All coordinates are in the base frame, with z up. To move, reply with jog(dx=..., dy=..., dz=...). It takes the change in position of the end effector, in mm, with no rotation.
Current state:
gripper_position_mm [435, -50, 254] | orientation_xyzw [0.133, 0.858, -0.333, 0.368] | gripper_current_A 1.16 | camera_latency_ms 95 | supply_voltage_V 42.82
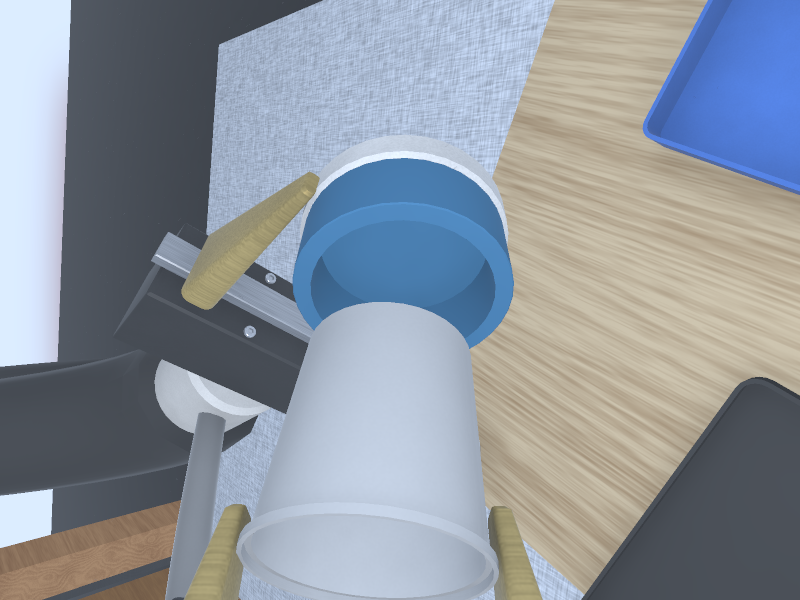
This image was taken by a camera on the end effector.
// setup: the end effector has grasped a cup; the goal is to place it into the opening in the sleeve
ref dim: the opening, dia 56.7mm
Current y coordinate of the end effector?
-50

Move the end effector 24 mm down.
jog(dx=0, dy=0, dz=-24)
